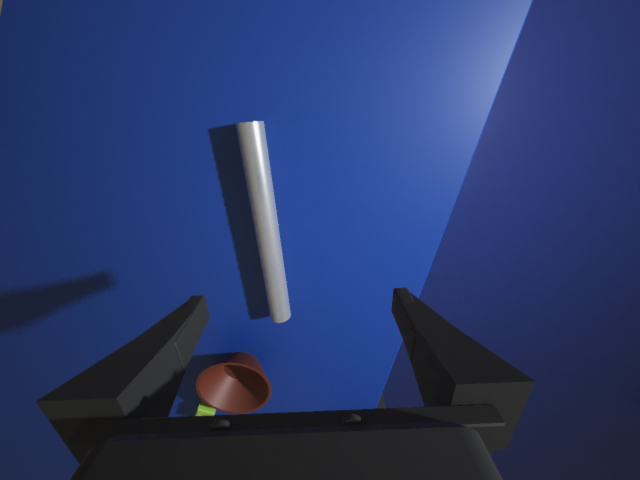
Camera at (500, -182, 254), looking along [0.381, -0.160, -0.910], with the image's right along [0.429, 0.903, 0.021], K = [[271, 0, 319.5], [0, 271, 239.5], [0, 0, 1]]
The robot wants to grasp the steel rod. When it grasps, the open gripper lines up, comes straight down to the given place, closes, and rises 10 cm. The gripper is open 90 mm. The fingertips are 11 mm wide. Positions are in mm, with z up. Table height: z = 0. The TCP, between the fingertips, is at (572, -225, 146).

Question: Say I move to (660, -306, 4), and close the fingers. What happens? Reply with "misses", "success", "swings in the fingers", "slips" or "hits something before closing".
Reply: swings in the fingers

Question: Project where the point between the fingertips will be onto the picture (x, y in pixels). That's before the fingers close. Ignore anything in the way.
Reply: (277, 307)

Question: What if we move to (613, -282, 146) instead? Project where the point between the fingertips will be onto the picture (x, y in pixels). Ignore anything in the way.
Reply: (244, 391)

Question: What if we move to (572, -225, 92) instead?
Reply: (303, 252)
